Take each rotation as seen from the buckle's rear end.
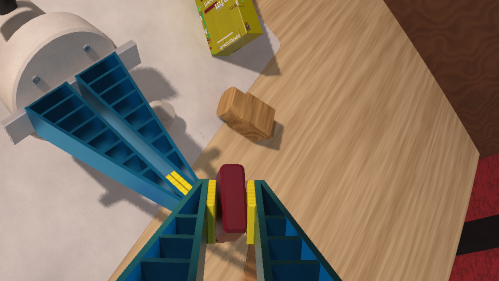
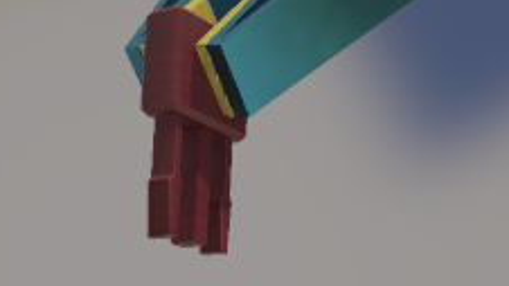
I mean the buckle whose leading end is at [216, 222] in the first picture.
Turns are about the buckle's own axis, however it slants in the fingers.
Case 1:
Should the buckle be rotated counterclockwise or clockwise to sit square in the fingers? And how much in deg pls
4 deg clockwise
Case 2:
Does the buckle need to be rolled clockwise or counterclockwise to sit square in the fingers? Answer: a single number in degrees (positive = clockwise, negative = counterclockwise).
+4
